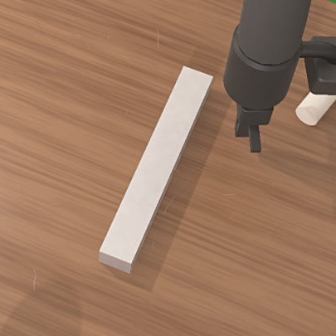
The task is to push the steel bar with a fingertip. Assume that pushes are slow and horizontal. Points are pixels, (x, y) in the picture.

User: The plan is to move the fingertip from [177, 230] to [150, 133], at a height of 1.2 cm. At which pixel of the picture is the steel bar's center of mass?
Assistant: [157, 166]

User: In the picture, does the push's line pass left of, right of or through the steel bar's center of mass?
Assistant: Through it

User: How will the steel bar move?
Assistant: It slides along with almost no turn.
